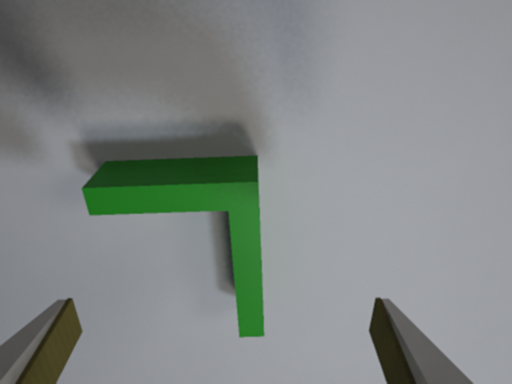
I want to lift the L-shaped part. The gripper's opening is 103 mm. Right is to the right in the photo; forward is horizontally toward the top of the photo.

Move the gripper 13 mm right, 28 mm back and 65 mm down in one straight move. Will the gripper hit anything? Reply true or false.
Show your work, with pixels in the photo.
Path of the gripper's tip: (225, 314) to (258, 261)
Height above the table: 87 mm to 22 mm
Nothing is in the way.
Answer: false
